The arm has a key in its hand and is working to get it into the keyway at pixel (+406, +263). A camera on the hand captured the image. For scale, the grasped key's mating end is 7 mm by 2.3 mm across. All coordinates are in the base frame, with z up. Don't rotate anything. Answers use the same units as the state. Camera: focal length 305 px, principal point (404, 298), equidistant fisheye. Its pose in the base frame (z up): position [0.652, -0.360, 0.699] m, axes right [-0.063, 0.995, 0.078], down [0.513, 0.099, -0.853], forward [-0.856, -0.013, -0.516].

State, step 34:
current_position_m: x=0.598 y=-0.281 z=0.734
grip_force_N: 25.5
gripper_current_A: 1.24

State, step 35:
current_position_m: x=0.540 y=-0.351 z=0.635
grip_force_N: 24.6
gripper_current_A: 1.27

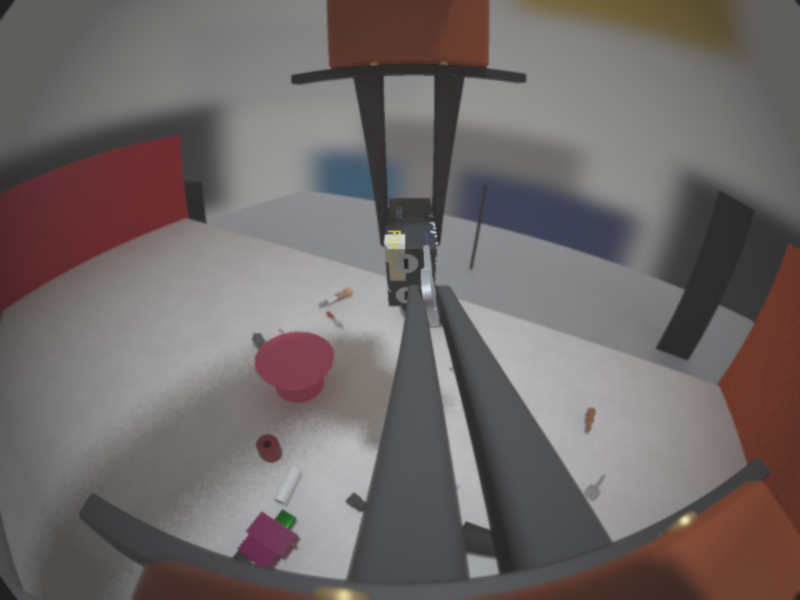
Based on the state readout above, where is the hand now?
x=0.540 y=-0.351 z=0.635

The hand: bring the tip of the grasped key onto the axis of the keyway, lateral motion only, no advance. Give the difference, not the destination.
x=-0.003 y=-0.009 z=-0.016
